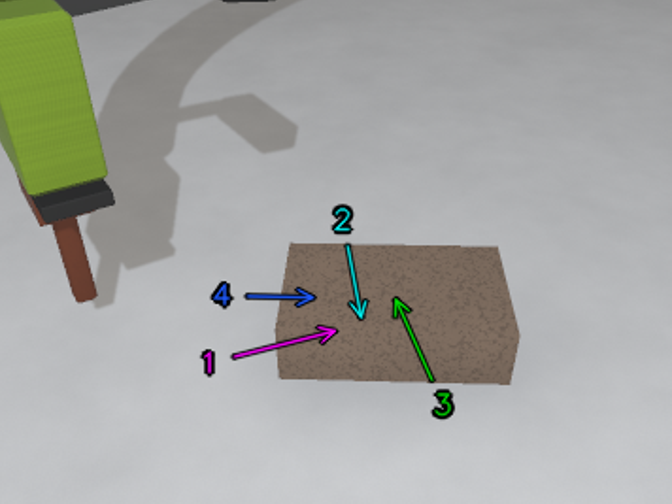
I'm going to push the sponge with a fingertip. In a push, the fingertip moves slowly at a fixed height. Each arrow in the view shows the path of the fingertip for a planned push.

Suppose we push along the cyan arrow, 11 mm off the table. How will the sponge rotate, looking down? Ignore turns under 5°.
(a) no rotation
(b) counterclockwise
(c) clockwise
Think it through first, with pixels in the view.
The push goes from [347, 245] to [361, 317].
In the view, it goes mostly down.
The center of mass is at [393, 309]. Projected to the push's height, it's at [393, 314].
The push's line passes left of the center of mass.
Pushing down, left of the center of mass, turns it counterclockwise.
Answer: b
